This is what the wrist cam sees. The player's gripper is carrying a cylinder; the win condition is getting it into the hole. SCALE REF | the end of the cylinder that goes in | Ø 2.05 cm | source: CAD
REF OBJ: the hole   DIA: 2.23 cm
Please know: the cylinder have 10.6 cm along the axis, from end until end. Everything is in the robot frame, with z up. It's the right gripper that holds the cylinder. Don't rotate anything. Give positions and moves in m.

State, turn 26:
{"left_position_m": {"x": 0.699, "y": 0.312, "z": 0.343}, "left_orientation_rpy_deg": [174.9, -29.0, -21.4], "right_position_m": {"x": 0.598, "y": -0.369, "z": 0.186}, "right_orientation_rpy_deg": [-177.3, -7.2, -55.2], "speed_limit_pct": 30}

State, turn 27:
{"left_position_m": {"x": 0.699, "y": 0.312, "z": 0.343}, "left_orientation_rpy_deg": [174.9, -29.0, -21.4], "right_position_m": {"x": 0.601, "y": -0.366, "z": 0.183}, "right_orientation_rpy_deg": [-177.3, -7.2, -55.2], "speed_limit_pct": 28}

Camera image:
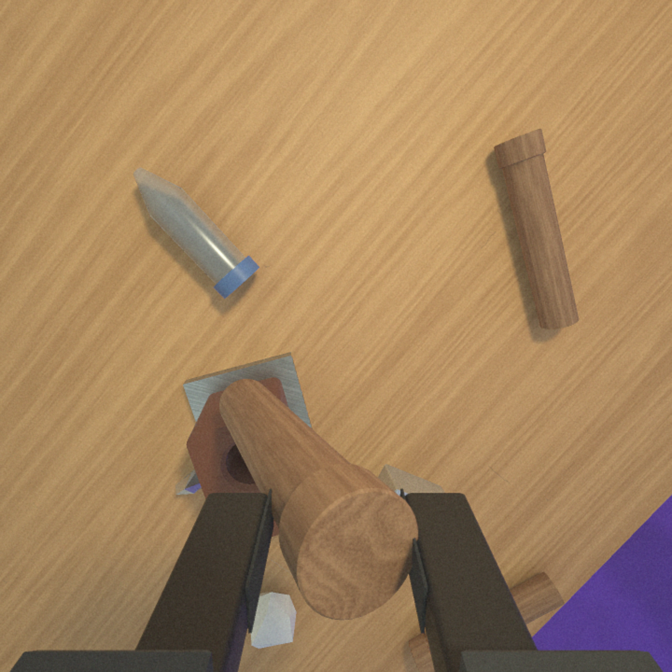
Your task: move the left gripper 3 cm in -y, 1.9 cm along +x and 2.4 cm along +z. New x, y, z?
{"x": 0.718, "y": 0.282, "z": 0.367}

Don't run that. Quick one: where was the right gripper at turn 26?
{"x": 0.598, "y": -0.369, "z": 0.186}
